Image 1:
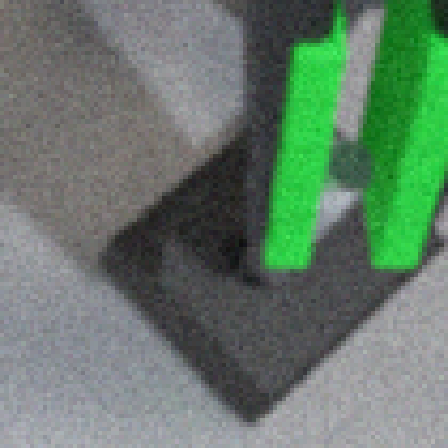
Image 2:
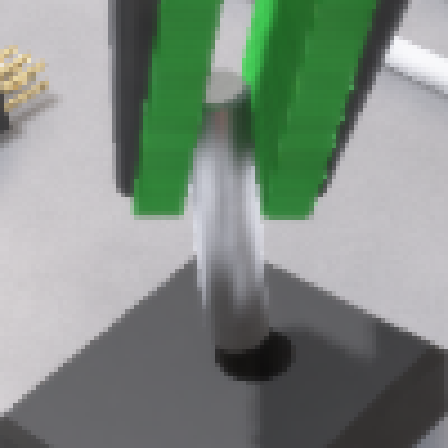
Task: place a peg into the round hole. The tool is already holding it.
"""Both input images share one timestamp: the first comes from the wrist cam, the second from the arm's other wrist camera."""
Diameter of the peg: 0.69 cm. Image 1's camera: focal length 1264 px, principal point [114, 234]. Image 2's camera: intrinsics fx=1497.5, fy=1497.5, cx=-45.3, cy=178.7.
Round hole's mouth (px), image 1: [254, 258]
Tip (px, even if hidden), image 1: [270, 258]
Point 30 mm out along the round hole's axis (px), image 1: [319, 175]
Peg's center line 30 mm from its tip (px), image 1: [339, 174]
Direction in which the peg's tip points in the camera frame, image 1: [-0.15, 0.35, 0.93]
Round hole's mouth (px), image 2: [254, 353]
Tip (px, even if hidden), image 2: [237, 332]
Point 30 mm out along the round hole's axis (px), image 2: [235, 138]
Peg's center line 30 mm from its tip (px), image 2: [216, 113]
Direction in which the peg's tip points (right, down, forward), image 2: [0.18, 0.78, 0.60]
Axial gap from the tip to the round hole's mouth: 2.7 mm
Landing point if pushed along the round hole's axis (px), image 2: [239, 349]
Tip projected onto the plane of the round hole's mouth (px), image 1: [265, 264]

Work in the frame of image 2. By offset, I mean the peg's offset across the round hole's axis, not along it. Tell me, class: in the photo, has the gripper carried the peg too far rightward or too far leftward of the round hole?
It has carried it too far leftward.

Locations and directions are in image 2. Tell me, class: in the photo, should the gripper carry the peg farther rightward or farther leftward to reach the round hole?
It should carry it farther rightward.
